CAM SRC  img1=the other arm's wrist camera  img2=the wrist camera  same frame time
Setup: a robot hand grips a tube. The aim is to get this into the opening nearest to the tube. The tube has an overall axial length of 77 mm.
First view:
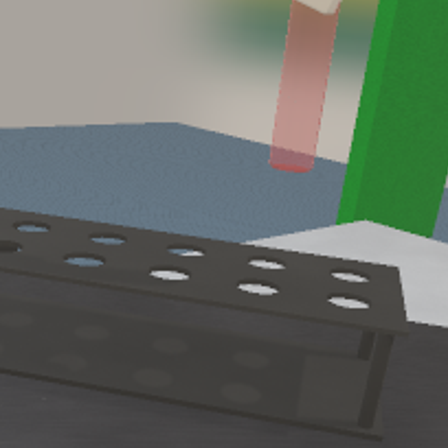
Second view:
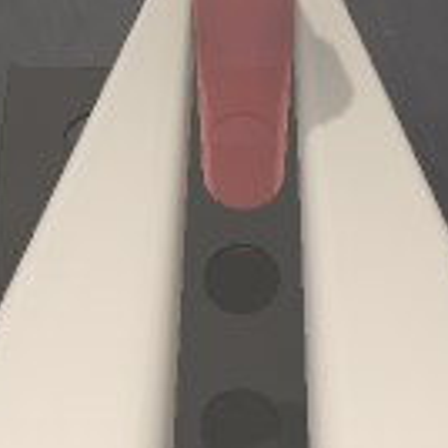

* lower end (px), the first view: [290, 168]
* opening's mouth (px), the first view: [258, 286]
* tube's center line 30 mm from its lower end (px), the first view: [307, 56]
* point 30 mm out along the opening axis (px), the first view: [273, 189]
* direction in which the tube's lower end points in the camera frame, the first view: [-0.08, 0.89, 0.45]
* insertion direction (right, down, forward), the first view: [-0.09, 0.89, 0.46]
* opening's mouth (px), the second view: [241, 279]
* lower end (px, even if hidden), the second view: [243, 175]
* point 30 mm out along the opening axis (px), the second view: [242, 214]
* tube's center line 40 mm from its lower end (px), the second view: [244, 47]
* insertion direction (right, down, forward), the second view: [0.01, 0.57, 0.82]
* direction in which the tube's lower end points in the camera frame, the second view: [0.01, 0.56, 0.83]
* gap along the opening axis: 36.7 mm
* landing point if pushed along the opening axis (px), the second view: [242, 259]
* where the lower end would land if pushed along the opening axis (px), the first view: [270, 288]
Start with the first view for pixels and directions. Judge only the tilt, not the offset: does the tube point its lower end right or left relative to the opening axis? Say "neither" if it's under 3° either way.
neither
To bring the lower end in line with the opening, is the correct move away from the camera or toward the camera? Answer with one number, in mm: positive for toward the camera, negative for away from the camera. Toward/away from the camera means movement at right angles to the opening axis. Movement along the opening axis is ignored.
-0.3
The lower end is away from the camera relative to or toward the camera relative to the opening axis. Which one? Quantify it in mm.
toward, 0.3 mm
